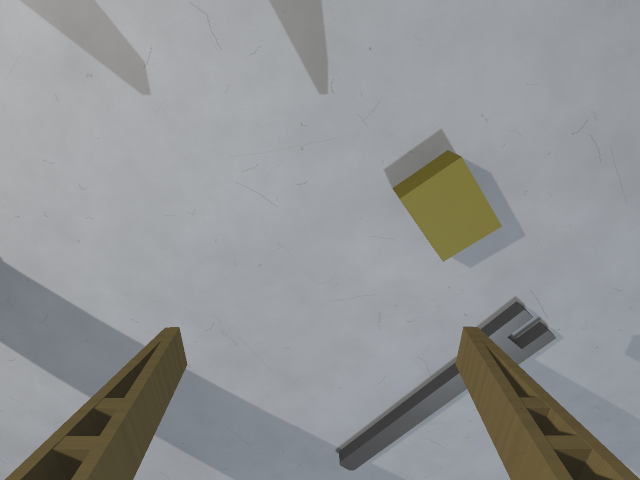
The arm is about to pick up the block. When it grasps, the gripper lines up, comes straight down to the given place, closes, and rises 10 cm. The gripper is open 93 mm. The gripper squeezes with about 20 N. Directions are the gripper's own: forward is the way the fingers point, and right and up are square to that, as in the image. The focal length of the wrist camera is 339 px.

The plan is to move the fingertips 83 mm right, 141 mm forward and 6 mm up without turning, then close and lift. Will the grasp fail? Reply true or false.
false

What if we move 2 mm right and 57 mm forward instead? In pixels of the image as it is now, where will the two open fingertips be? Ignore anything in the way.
(230, 266) and (420, 265)

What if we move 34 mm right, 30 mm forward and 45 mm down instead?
(294, 376) and (491, 376)

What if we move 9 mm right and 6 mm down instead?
(212, 360) and (482, 360)

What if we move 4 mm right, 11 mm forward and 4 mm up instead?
(204, 317) and (460, 317)

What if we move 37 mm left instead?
(74, 346) and (349, 346)

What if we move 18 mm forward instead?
(200, 314) and (442, 314)

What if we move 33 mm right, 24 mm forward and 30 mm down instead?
(290, 362) and (502, 361)

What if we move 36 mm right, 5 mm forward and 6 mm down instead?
(292, 350) and (553, 349)
